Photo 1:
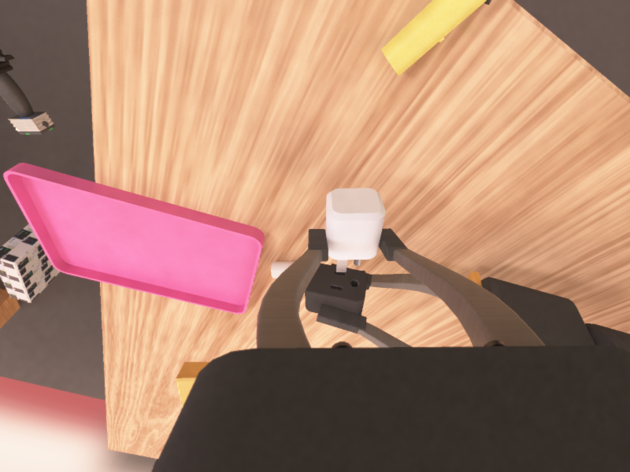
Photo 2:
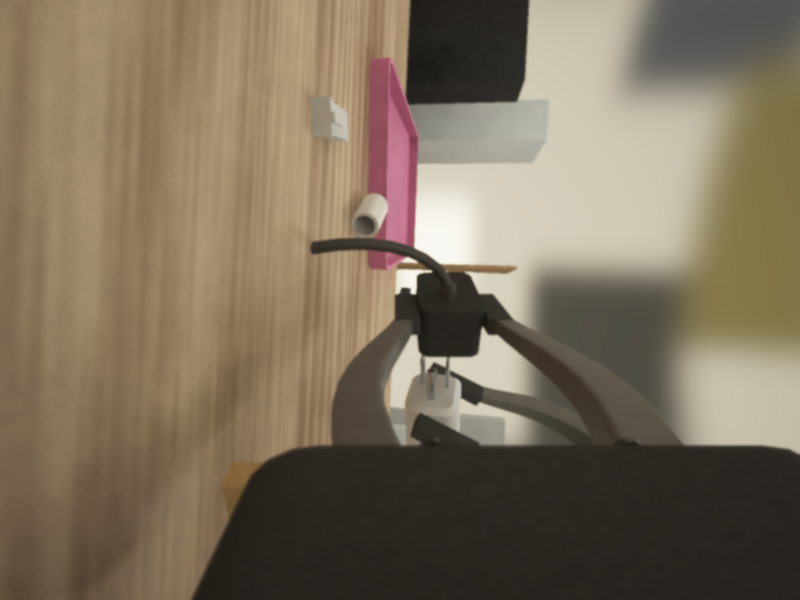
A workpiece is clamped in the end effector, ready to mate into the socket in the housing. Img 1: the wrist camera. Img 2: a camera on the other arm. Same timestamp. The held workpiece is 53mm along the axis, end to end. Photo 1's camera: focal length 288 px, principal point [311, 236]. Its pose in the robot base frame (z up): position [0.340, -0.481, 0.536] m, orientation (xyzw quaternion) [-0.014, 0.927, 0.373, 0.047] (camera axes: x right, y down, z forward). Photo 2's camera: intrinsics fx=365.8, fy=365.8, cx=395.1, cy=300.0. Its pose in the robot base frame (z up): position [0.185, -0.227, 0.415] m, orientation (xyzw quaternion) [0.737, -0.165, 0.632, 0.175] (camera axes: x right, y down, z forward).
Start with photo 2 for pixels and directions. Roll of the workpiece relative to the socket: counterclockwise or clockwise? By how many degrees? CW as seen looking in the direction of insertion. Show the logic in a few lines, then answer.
Across its tip, its midline runs from [419, 361] to [448, 364]
Matched to the socket, that would run from [419, 363] to [448, 362]
So it's rolled about 14° counterclockwise
Answer: 14° counterclockwise
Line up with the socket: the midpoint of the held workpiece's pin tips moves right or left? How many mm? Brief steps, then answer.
Tip at [433, 362], socket at [444, 339]
Gap along the axis ≈ 13.3 mm
Pushed straight in, it lands at [435, 339]
Its miss has a component of 9.1 px left
Scale that way ≈ 2.15 px/mm
Offset = 9.1 / 2.15 = 4.2 mm
Answer: 4.2 mm right
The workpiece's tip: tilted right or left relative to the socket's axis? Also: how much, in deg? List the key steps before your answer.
Tip at [433, 362]
30 mm back along its center line: [433, 408]
If it were straight, that would be at [430, 408]
The difference has a component of 2.7 px right
At about 1.92 px/mm, that's 2.7 / 1.92 = 1.4 mm
Its tail end leans asin(1.4 / 30) = 3° that way, so its tip points left
Answer: 3° left
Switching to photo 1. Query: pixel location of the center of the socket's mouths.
[345, 281]
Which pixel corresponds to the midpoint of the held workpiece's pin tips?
[348, 263]
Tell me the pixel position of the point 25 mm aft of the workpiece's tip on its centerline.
[351, 236]
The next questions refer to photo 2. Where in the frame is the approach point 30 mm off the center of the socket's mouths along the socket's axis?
[440, 389]
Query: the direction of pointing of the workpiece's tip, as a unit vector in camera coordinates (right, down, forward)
[-0.05, -0.88, -0.47]
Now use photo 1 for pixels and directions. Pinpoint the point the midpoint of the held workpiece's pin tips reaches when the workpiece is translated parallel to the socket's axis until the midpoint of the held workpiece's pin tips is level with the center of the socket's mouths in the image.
[346, 276]
